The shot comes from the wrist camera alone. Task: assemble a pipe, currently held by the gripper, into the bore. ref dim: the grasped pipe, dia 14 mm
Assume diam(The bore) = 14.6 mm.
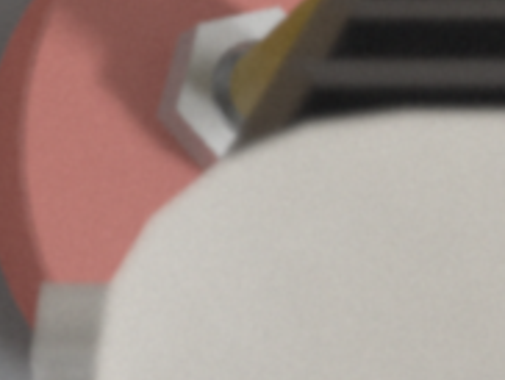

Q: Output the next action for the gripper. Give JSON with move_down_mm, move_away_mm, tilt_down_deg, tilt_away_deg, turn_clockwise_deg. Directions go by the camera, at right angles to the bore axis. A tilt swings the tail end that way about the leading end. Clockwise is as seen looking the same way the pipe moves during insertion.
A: {"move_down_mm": -0.2, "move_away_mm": -0.9, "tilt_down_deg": 7, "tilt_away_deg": 2, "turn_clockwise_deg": 0}
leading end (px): [269, 87]
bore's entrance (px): [258, 90]
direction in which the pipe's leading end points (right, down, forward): [-0.24, 0.40, 0.89]
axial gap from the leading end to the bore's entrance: 2.9 mm
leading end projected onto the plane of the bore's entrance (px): [263, 89]
